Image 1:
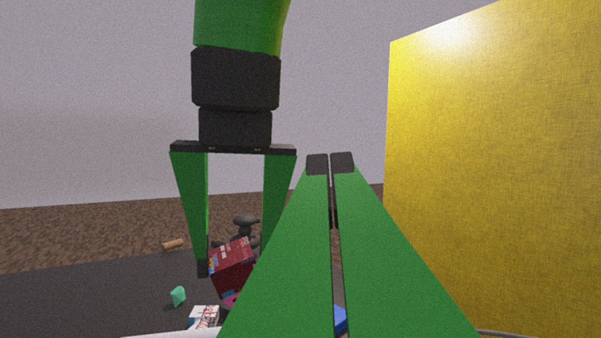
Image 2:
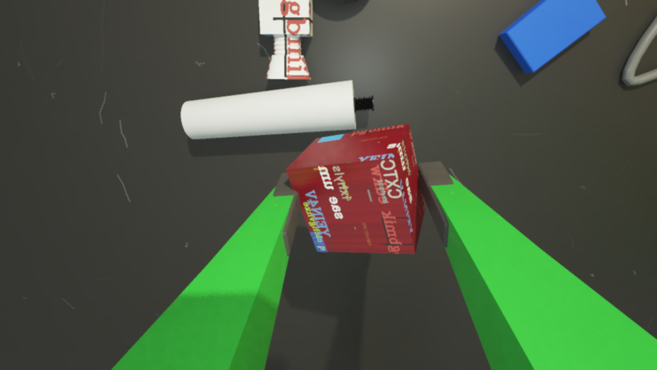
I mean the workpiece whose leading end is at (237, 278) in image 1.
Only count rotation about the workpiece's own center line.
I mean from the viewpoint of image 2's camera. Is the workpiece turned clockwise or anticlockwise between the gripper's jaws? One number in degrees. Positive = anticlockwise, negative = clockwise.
-19
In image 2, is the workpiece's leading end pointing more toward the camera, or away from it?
Away
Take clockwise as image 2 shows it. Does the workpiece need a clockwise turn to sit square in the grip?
No
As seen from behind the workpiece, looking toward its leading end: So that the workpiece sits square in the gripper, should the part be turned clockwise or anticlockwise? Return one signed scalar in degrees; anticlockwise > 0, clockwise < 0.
19
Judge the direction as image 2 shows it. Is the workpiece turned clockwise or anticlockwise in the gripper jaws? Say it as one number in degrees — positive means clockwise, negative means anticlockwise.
19
